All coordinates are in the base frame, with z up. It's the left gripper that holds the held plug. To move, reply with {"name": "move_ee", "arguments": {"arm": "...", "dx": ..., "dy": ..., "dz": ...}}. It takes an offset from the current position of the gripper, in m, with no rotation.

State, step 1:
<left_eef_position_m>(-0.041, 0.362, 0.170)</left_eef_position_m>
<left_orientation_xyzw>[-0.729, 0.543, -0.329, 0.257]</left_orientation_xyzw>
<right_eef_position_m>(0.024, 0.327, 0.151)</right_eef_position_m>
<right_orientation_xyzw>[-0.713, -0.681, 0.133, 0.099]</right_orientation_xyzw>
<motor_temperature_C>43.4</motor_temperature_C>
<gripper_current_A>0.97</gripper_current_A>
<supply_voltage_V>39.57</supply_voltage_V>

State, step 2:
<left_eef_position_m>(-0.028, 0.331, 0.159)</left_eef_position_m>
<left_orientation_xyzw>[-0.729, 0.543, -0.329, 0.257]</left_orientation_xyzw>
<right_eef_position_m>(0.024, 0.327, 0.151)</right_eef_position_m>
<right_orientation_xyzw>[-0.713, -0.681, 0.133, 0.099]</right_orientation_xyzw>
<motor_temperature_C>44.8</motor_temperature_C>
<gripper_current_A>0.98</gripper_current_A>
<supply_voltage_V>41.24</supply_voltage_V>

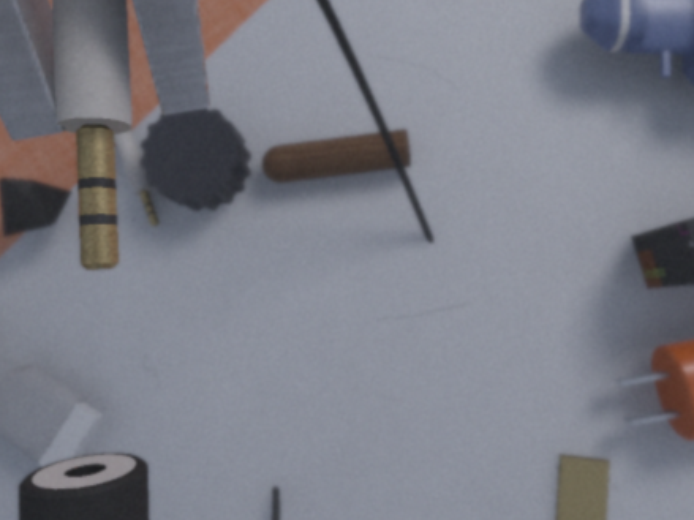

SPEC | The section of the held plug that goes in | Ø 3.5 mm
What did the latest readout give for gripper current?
0.98 A
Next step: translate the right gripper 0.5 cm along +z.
{"name": "move_ee", "arguments": {"arm": "right", "dx": 0.000, "dy": 0.000, "dz": 0.005}}
